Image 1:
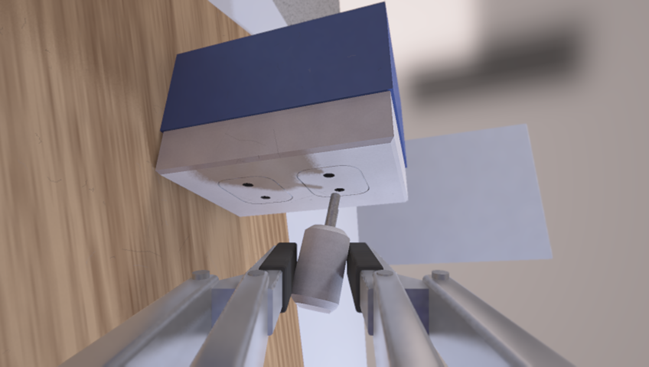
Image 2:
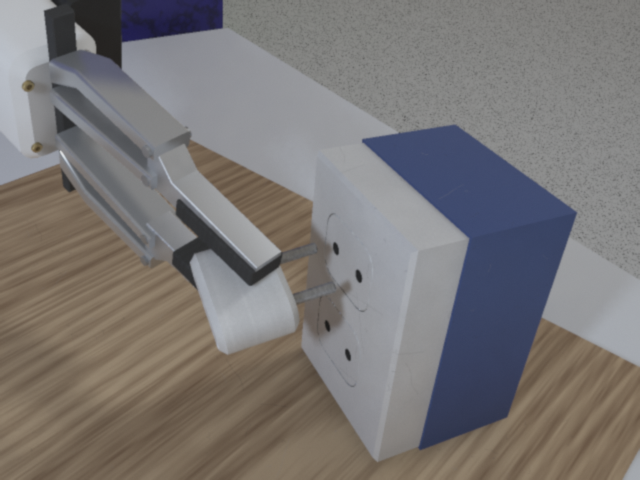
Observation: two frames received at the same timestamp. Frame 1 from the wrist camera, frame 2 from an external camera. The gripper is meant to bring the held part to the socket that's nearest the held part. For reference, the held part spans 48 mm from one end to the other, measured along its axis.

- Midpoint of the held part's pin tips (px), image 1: [335, 201]
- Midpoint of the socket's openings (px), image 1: [334, 183]
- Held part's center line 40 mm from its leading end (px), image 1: [317, 288]
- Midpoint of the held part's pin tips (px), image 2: [325, 266]
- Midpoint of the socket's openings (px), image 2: [347, 262]
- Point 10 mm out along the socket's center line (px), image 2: [324, 267]
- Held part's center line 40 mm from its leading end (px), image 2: [224, 298]
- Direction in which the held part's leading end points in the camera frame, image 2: [0.93, -0.29, 0.23]
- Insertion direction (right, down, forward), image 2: [0.90, -0.19, 0.40]
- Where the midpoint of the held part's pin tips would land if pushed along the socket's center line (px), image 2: [347, 261]
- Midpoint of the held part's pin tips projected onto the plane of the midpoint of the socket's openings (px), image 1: [335, 182]
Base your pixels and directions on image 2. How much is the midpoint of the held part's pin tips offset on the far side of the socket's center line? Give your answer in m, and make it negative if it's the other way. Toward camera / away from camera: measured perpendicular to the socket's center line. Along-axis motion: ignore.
-0.0002
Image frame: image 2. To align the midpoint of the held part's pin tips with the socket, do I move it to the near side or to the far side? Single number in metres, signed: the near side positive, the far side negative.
-0.0002
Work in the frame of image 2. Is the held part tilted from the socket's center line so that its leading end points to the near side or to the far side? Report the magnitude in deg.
Near side, 10°
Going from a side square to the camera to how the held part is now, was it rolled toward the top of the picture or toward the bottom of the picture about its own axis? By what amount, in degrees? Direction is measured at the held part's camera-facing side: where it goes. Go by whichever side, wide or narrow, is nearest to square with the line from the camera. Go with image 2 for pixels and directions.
Up, 31°
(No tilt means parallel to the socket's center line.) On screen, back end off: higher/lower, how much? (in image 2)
Lower, 4°
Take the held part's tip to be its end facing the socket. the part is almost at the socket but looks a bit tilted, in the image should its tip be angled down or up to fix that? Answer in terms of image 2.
its tip should be angled down.
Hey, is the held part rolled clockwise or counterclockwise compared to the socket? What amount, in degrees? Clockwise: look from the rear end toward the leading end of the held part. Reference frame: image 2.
Clockwise, 17°
